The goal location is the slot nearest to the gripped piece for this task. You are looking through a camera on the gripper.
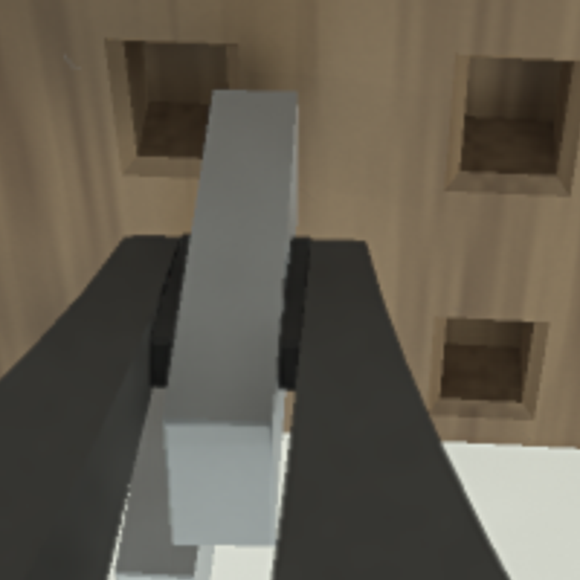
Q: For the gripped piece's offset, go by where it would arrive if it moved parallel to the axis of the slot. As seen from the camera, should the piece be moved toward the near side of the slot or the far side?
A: far
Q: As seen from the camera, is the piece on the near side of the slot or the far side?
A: near
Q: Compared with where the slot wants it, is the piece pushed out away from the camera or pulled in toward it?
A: Pulled in
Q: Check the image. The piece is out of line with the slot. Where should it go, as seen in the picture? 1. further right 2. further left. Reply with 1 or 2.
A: 2
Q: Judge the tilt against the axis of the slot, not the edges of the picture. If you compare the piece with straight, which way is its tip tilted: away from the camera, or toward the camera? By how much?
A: Away from the camera, 8.3 degrees
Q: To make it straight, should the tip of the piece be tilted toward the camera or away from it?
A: The tip should be tilted 8.3° toward the camera.
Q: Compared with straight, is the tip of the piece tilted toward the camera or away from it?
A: The tip is tilted 8.3° away from the camera.
